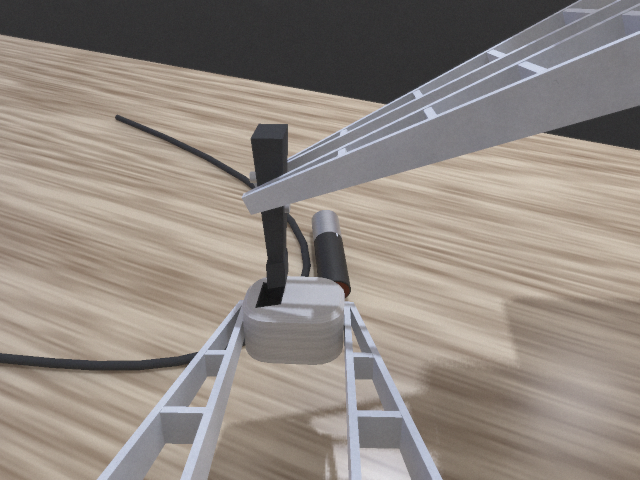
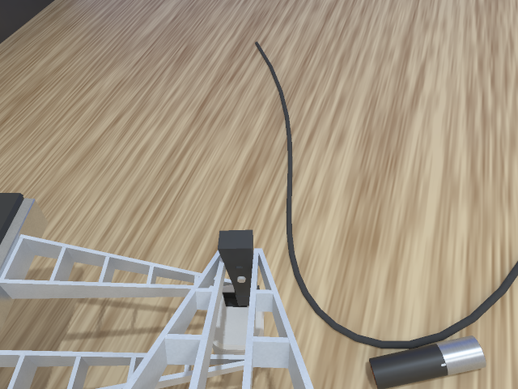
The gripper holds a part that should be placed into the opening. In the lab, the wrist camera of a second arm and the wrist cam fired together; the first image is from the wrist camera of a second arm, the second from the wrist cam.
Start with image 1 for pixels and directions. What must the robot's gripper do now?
Swing the part's back end 3.0 degrees to the far side, pivoting on its tip. Shift the part 2.5 mm left and 4.6 mm to the near side. Then guide it straight in.
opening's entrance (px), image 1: [271, 294]
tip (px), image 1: [278, 278]
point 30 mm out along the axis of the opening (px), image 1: [266, 200]
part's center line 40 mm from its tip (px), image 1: [271, 151]
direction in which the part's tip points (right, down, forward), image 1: [0.01, 0.86, 0.51]
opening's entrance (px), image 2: [236, 299]
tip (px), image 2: [247, 300]
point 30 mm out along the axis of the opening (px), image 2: [232, 262]
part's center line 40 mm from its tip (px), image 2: [237, 247]
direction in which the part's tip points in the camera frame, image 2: [0.07, 0.67, 0.74]
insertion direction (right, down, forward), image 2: [0.02, 0.67, 0.74]
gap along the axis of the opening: 2.5 mm
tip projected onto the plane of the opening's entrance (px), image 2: [247, 303]
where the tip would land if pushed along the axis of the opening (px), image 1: [279, 285]

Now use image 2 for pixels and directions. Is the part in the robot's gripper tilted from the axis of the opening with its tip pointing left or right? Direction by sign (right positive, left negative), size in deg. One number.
3.0

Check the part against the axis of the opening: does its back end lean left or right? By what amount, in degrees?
left, 3.0 degrees

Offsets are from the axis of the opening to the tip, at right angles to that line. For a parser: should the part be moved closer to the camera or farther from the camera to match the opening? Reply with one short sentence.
It should be moved farther from the camera.

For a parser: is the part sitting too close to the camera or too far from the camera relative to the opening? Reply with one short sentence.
It is too close to the camera.
